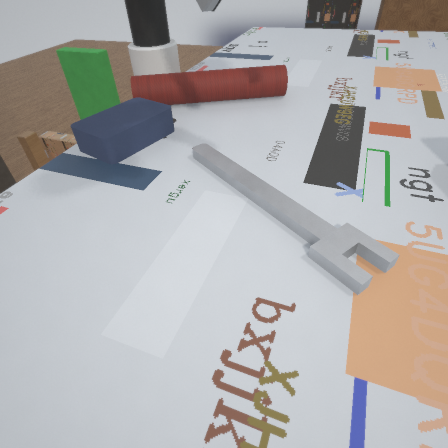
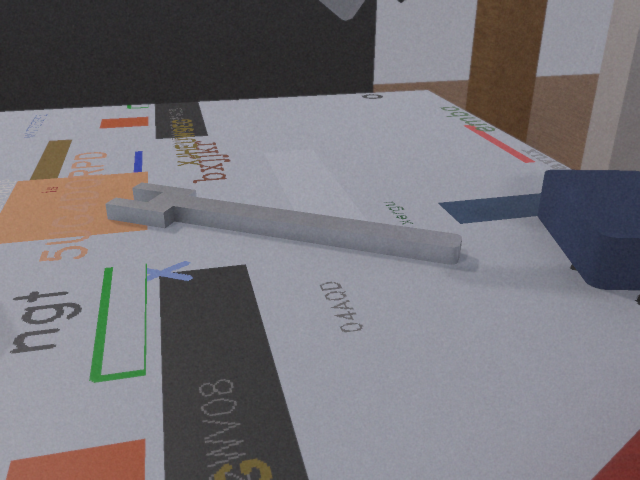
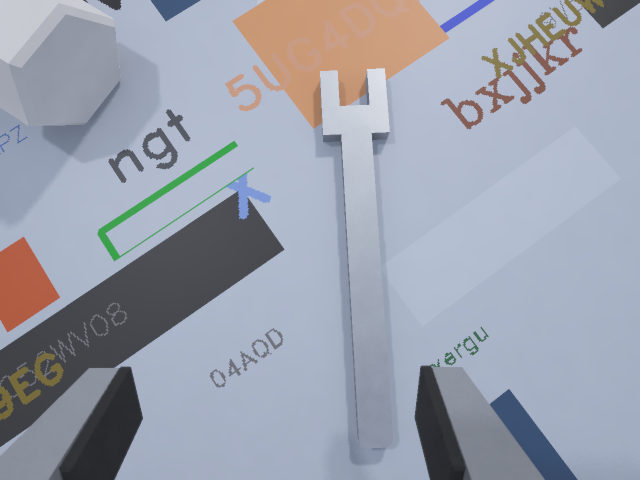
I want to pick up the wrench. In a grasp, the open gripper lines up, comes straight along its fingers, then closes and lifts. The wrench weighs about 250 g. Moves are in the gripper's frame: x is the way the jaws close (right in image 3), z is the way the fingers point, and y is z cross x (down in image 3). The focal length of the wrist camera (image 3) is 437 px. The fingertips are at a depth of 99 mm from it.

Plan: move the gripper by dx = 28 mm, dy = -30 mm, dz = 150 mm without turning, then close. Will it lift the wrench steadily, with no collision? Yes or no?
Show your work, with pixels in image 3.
Open fingertips: (293, 130) and (417, 129)
Their height above the table: 15 mm
Way in: clear.
Between the pads: nothing. They close 1 mm short of it.
Answer: No

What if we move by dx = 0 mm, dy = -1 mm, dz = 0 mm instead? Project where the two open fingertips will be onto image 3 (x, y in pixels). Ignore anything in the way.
(137, 389) and (417, 388)

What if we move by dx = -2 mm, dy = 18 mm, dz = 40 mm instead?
(187, 344) and (380, 344)

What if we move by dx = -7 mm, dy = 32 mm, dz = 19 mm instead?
(156, 425) and (369, 425)

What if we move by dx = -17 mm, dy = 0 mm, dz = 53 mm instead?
(147, 276) and (335, 276)

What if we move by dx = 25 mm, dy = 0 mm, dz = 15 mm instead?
(255, 349) and (501, 349)

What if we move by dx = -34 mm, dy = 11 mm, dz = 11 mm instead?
(32, 391) and (274, 391)
